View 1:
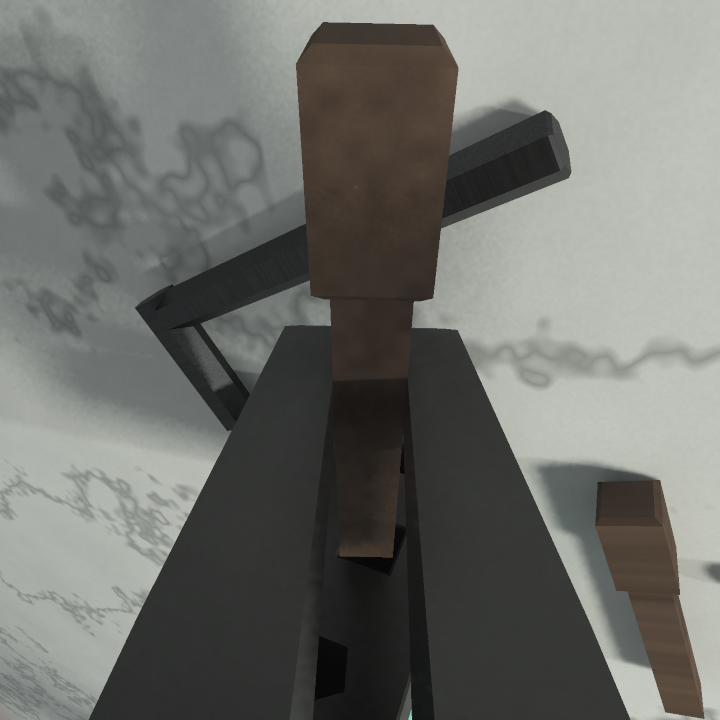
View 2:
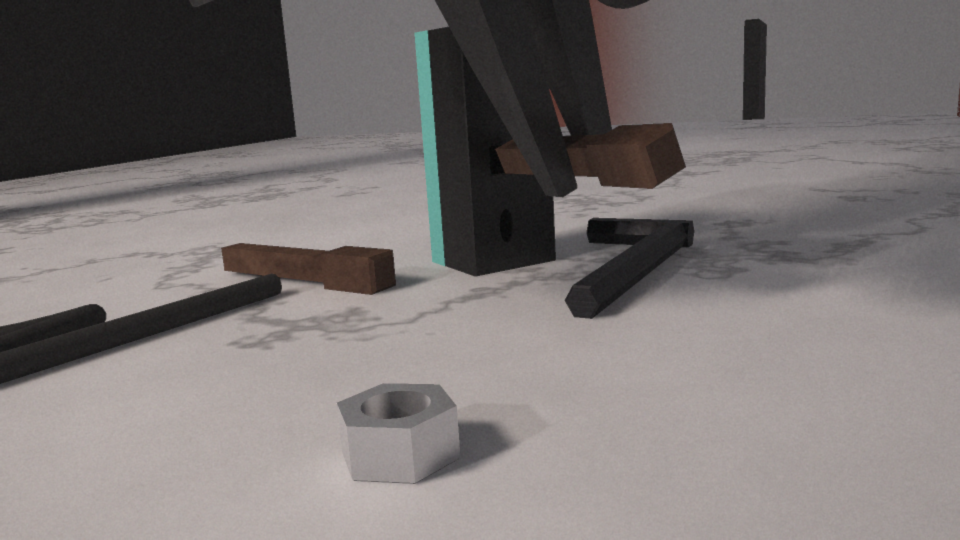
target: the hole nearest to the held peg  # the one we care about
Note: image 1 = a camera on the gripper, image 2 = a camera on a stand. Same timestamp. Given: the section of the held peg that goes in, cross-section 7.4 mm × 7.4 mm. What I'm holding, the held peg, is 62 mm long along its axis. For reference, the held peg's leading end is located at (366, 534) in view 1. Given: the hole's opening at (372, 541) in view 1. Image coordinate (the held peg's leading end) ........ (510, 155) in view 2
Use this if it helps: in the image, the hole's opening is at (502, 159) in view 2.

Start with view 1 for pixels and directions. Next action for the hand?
Tilt the held peg's back end 3 degrees away from the viewer, pivoting on its tip. Twist it 20 degrees clockwise, as seen from its back end. Move the held peg 1 mm to the right and 1 mm away from the viewer. Then slide it straight in.
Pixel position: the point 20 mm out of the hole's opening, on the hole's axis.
(375, 447)
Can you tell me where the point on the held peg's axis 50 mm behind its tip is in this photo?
(374, 200)
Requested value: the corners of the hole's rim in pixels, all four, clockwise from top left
(357, 513), (405, 529), (388, 572), (337, 554)
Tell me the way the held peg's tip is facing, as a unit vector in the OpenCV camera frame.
[-0.02, 0.76, 0.64]
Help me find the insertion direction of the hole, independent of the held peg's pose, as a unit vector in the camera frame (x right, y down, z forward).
[-0.02, 0.80, 0.60]
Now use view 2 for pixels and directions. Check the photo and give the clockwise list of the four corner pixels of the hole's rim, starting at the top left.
(490, 146), (514, 143), (515, 171), (491, 174)
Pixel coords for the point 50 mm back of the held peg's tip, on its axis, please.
(627, 155)
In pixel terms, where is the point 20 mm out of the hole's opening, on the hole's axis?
(544, 163)
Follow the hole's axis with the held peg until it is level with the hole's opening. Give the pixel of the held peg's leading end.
(504, 154)
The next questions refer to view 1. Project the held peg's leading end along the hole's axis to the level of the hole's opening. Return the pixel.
(366, 546)
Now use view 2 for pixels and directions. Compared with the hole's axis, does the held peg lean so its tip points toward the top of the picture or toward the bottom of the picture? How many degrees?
down, 3 degrees
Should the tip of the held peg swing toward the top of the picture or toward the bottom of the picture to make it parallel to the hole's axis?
up
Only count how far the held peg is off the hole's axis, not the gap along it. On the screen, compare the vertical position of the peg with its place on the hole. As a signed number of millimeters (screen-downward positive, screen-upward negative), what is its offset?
-1 mm
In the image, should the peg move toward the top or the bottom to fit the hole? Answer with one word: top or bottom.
bottom
